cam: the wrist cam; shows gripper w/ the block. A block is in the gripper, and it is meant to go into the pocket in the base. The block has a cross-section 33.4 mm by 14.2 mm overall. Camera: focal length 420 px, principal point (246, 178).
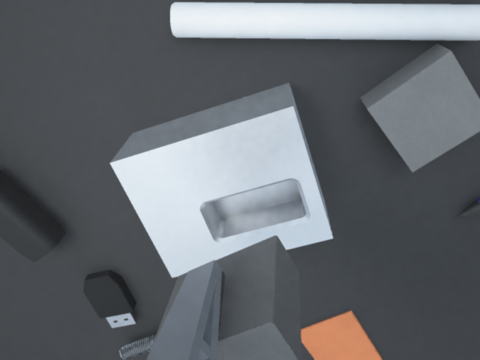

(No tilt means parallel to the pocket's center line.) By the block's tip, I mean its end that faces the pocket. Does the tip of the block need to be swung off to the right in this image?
No.
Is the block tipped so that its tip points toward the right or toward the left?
Its tip points toward the right.
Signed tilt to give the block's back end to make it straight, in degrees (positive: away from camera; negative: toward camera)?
+3°
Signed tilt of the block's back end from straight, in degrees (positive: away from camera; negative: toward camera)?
-3°
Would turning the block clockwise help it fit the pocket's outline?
Yes.
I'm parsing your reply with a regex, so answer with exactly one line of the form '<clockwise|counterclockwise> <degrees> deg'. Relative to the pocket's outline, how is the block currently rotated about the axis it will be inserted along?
counterclockwise 11 deg
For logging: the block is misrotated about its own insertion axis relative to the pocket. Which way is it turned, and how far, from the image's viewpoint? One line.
counterclockwise 11 degrees
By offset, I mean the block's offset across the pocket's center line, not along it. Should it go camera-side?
No.
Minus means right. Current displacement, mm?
4 mm
